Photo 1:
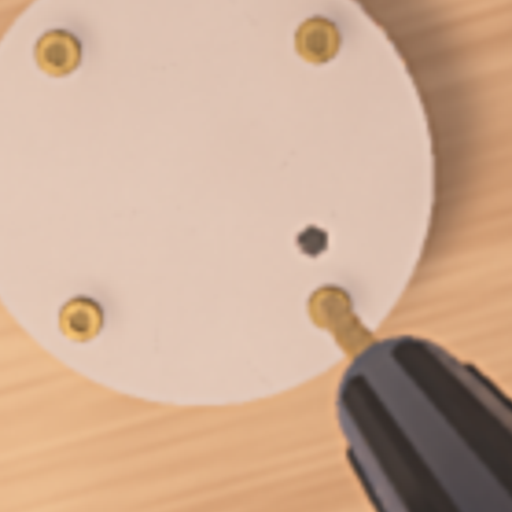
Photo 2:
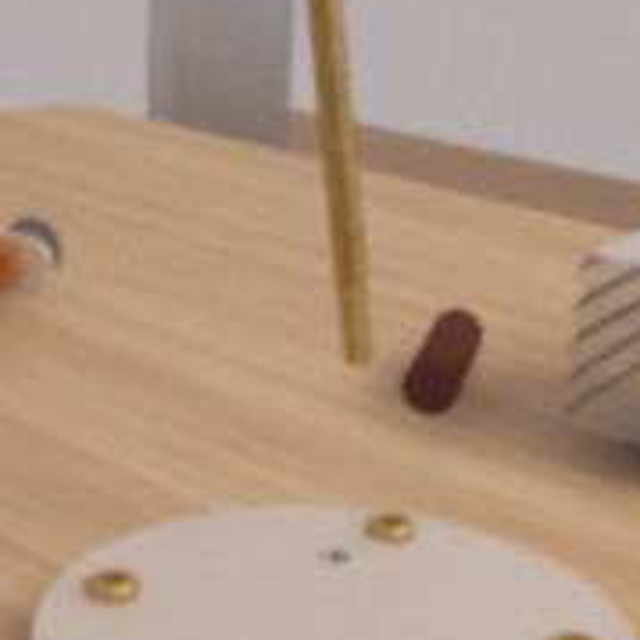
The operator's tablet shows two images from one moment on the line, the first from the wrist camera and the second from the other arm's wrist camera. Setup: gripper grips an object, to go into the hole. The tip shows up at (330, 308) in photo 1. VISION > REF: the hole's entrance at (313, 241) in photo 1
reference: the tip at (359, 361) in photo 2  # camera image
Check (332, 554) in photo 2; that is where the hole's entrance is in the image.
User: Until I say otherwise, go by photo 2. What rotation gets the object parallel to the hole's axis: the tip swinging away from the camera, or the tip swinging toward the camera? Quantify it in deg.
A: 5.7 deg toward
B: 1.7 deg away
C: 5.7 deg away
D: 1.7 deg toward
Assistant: B
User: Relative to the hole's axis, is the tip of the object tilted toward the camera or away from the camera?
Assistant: toward
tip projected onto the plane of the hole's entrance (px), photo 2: (346, 543)
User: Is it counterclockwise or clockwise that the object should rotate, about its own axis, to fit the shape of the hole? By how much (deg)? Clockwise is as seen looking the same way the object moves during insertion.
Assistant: Can't tell exactly from this view: probably between 5.0 deg clockwise and 27.0 deg counterclockwise. I'd look again from closer, or from another side.
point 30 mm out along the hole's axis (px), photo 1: (313, 292)
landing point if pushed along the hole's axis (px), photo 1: (329, 263)
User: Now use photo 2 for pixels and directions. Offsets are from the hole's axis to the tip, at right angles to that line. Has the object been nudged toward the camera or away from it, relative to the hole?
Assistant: Away from it
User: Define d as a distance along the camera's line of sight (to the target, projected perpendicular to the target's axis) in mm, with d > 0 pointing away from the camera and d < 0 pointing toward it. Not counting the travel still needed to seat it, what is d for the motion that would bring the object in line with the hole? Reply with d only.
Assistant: -3.9
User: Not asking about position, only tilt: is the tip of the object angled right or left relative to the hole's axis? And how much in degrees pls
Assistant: right, 9.2 deg
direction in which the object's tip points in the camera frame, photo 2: [0.11, 0.91, 0.39]
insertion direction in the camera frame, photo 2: [-0.05, 0.90, 0.43]
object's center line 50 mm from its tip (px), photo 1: (384, 378)
